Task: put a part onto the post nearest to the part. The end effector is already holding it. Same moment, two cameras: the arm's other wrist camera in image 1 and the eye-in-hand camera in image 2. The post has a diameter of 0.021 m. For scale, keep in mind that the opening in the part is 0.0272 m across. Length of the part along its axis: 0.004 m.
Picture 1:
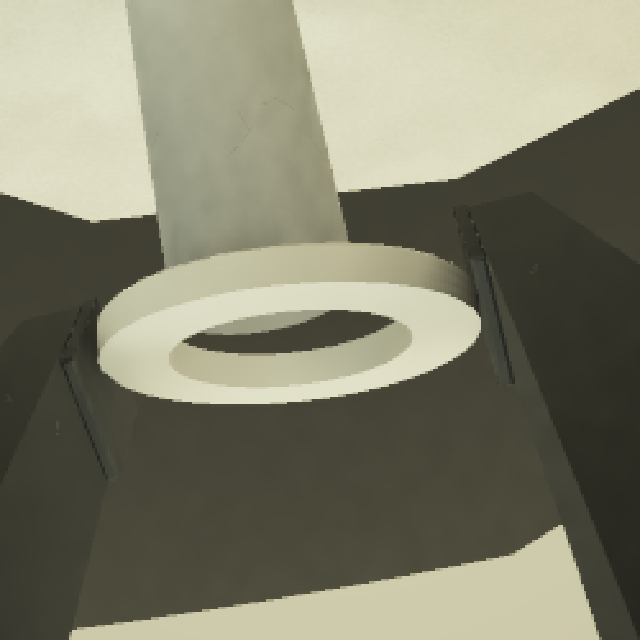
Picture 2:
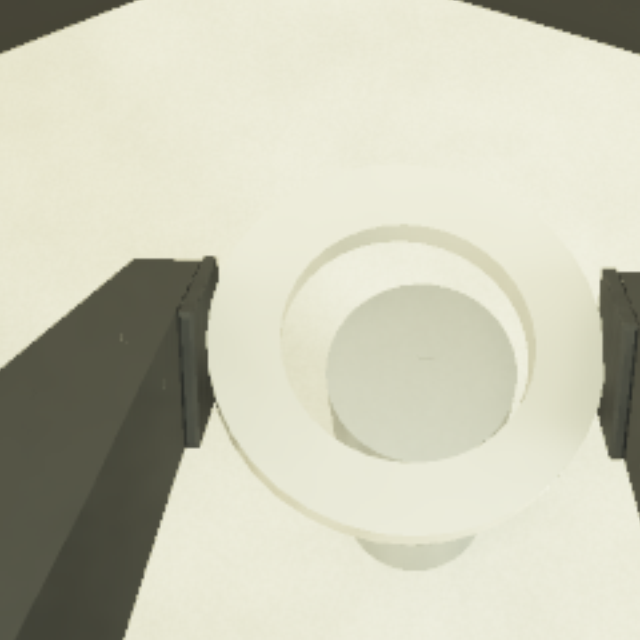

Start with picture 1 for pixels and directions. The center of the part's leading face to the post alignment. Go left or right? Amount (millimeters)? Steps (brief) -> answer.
Leading end at [287, 316], post at [265, 299]
Gap along the axis ≈ 2.2 mm
Pushed straight on, it lands at [283, 298]
Its miss has a component of 17.8 px right
Scale that way ≈ 8.91 px/mm
Offset = 17.8 / 8.91 = 2.0 mm
Answer: left, 2.0 mm
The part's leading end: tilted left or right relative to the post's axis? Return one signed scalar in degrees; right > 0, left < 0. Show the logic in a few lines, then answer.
Leading end at [287, 316]
10 mm back along its center line: [296, 402]
If it were straight, that would be at [304, 400]
The difference has a component of 8.9 px left
At about 9.17 px/mm, that's 8.9 / 9.17 = 1.0 mm
Its back end leans asin(1.0 / 10) = 6° that way, so its leading end points right
Answer: +6
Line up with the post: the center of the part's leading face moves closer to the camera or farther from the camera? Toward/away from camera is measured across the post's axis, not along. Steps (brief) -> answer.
Picture 1: leading end at [287, 316], post at [265, 299]
Picture 2: leading end at [405, 353], post at [421, 371]
Let g be the gap along the axis, d the offset away from picture 1's camera, and s the offset to the right in picture 1
s ≈ 2.0 mm
In picture 1 it looks 2.4 mm out along the axis: 0.93 g + 0.36 d = 2.4
In picture 2 it looks 1.8 mm out along the axis: 0.36 g + 0.93 d + 0.1 s = 1.8
Solving: g = 2.3 mm, d = 0.8 mm
Answer: closer
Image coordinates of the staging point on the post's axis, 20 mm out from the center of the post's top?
[300, 470]
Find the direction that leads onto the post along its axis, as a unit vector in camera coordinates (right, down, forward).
[-0.20, -0.89, 0.42]
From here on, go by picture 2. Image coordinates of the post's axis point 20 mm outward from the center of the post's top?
[425, 296]
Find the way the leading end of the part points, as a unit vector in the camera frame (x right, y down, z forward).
[-0.13, 0.46, 0.88]
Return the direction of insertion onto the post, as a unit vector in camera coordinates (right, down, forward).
[-0.03, 0.47, 0.88]
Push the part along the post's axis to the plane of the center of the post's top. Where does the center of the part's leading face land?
[404, 361]
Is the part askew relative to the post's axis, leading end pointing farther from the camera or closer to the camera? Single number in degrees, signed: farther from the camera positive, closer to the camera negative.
0
